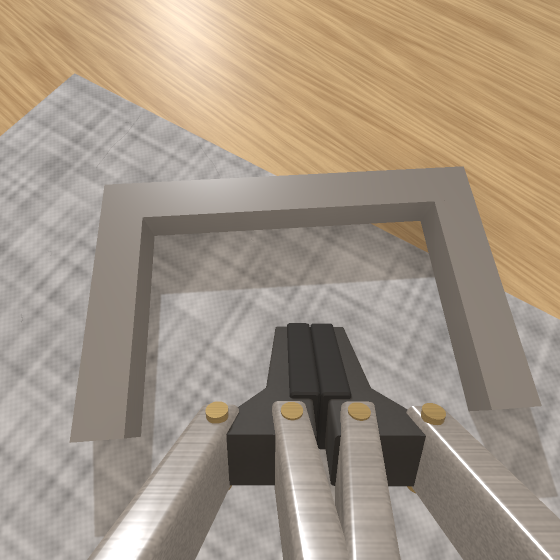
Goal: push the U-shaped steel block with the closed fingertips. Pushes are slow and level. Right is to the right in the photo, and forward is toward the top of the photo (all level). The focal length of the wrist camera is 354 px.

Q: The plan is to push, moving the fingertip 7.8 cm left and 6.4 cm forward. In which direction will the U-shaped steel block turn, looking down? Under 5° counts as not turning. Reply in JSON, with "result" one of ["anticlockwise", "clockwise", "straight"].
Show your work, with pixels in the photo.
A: The push goes from [308, 347] to [94, 175].
In the photo, it goes mostly left.
The center of mass is at [293, 254].
The push's line passes below the center of mass.
Pushing left, below the center of mass, turns it clockwise.
Answer: {"result": "clockwise"}

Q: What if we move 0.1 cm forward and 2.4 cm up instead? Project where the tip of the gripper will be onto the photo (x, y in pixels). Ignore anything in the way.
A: [316, 323]

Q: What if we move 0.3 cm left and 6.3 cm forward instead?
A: [296, 180]

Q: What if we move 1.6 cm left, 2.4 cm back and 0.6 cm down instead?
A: [256, 432]

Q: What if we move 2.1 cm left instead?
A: [242, 347]

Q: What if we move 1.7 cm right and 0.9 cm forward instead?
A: [360, 317]
